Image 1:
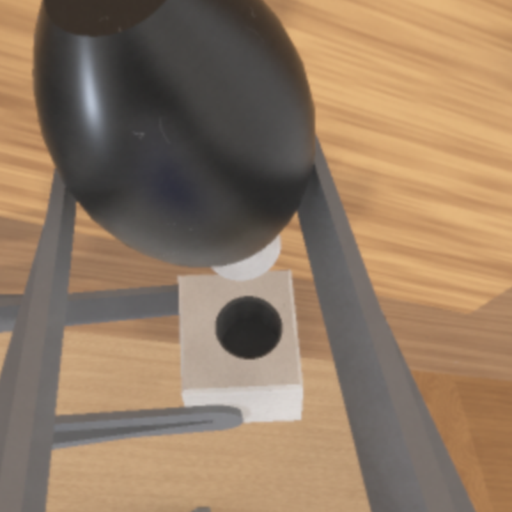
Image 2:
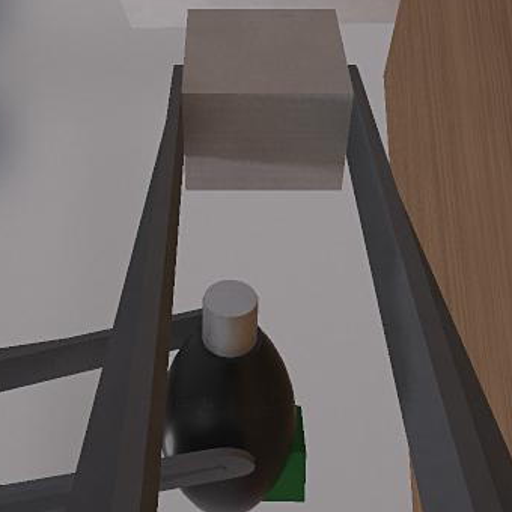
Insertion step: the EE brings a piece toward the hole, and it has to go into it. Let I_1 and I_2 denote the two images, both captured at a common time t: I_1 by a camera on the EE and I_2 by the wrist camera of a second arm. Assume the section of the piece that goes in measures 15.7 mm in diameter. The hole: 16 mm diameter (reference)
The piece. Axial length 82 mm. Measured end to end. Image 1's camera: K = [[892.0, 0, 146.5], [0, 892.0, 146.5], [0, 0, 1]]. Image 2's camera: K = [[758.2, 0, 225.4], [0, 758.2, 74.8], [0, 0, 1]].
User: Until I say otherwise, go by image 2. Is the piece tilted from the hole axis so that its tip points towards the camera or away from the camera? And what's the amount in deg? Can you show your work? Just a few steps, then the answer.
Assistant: Tip at [230, 297]
50 mm back along its center line: [226, 422]
If it were straight, that would be at [230, 396]
The difference has a component of 27.7 px towards the camera
At about 3.01 px/mm, that's 27.7 / 3.01 = 9.2 mm
Its rear end leans asin(9.2 / 50) = 11° that way, so its tip points away from the camera
Final answer: away, 11°
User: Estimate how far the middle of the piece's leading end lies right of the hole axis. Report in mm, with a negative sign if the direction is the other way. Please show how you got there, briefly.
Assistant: Tip at [230, 297], hole at [261, 137]
Gap along the axis ≈ 59.7 mm
Pushed straight in, it lands at [231, 137]
Its miss has a component of 29.3 px left
Scale that way ≈ 4.27 px/mm
Offset = 29.3 / 4.27 = 6.9 mm
Final answer: -6.9
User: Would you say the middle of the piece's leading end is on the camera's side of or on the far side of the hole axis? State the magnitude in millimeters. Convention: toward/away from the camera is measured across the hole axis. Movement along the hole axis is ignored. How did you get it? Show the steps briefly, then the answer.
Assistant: Image 2: tip at [230, 297], hole at [261, 137]
Image 1: tip at [243, 246], hole at [248, 327]
Let g be the gap along the axis, d the offset away from image 2's camera, and s the offset to the right in image 2
s ≈ -6.9 mm
In image 2 it looks 45.3 mm out along the axis: 0.75 g - 0.66 d - 0.02 s = 45.3
In image 1 it looks 0.0 mm across the axis (right is positive): 1.0 d - 0.05 s = 0.0
Solving: g = 59.9 mm, d = -0.3 mm
Final answer: camera's side, 0.3 mm
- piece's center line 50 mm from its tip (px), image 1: [177, 113]
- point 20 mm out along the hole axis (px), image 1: [246, 295]
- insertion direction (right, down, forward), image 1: [0.12, 0.55, 0.83]
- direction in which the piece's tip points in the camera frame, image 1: [0.30, 0.51, 0.81]
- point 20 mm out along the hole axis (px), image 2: [258, 197]
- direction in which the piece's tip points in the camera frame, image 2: [0.02, -0.90, -0.44]
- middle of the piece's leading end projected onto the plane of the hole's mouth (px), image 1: [250, 352]
